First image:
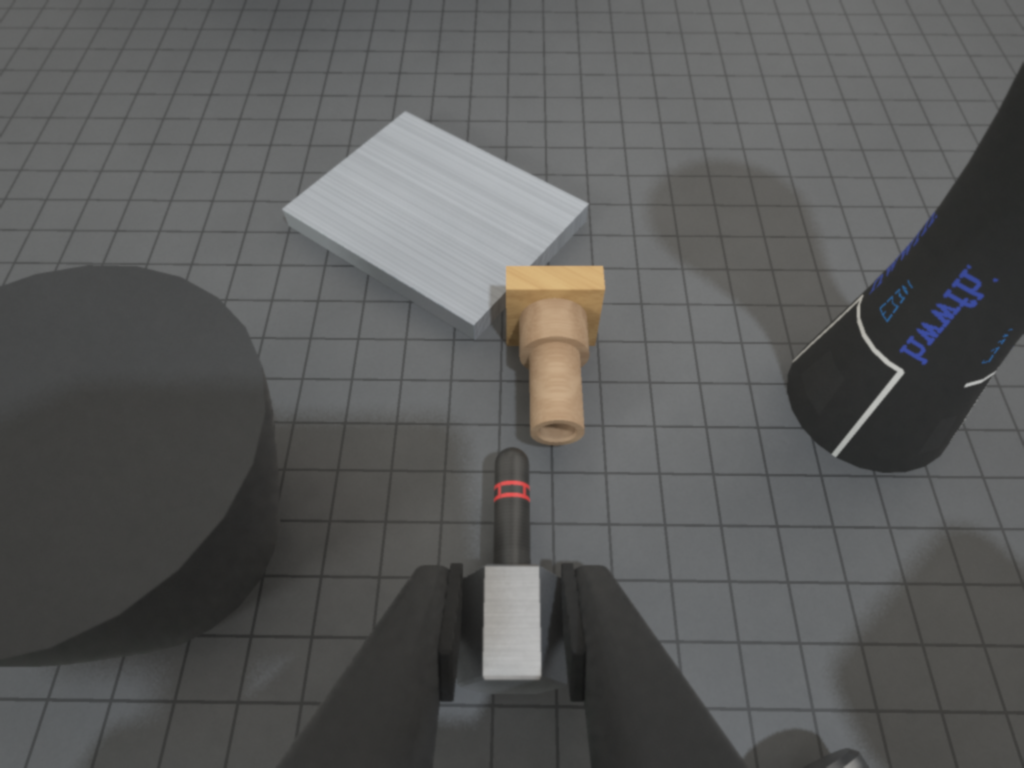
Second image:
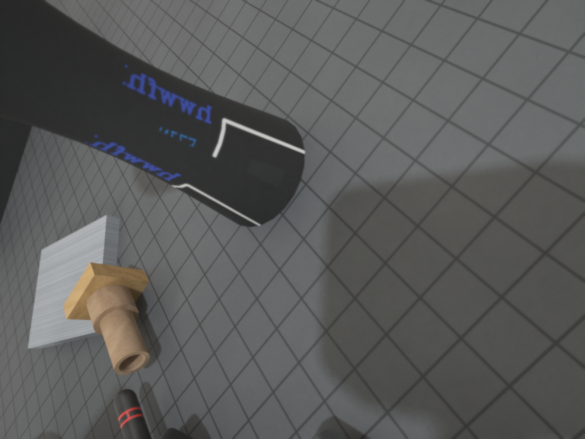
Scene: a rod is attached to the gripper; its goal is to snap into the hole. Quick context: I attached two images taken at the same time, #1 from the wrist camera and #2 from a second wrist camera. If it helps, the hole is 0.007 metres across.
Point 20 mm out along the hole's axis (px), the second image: (152, 419)
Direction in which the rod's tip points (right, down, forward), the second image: [-0.53, -0.59, 0.61]
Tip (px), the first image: (511, 449)
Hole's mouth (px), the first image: (557, 433)
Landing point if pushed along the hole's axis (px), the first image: (511, 434)
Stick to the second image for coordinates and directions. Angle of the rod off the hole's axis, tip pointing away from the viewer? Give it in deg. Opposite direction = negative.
0
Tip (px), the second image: (122, 391)
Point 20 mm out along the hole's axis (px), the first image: (561, 529)
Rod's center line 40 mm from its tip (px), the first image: (511, 664)
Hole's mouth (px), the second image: (132, 363)
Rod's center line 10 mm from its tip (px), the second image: (131, 419)
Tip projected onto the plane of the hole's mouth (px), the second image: (119, 382)
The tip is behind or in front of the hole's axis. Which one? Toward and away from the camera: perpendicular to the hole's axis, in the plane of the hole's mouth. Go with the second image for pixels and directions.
Behind
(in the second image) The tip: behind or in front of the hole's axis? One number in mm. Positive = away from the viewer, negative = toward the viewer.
7.4
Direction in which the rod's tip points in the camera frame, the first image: [0.00, -0.85, 0.53]
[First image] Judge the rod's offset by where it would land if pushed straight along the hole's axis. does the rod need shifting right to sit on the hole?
yes
